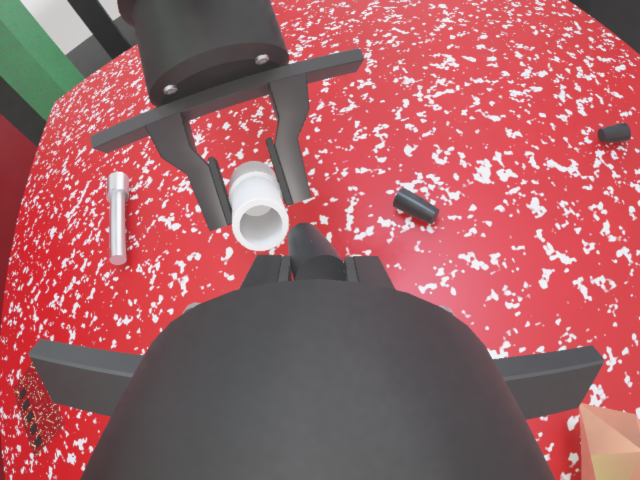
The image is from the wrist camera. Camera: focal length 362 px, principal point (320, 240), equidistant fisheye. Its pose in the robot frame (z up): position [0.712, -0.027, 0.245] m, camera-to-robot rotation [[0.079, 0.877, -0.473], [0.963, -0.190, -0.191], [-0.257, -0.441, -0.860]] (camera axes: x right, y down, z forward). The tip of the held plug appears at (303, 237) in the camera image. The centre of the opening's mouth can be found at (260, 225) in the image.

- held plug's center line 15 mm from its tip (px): (312, 258)
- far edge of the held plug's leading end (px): (307, 251)
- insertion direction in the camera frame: [-0.22, -0.41, 0.89]
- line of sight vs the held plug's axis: 26°
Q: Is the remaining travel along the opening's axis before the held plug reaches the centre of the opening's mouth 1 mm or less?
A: yes
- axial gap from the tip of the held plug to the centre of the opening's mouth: 0.2 mm
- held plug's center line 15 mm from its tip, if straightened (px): (312, 258)
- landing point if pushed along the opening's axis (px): (303, 237)
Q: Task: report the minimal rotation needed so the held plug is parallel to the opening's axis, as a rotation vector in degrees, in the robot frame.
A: [0, 0, 0]
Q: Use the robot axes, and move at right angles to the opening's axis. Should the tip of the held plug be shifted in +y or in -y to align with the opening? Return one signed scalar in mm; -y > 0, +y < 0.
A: 11.3
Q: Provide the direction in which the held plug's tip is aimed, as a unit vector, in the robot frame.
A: [-0.80, -0.30, -0.52]
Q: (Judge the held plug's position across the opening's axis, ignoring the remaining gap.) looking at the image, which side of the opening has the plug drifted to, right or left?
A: right
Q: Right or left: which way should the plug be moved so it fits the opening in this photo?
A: left
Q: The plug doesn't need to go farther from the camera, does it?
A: No, it doesn't.
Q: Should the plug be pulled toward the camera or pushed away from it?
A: pulled
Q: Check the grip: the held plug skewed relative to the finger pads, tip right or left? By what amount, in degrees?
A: 12° left
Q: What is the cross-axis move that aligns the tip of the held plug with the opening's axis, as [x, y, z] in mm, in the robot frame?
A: [-2.0, -11.3, 9.5]
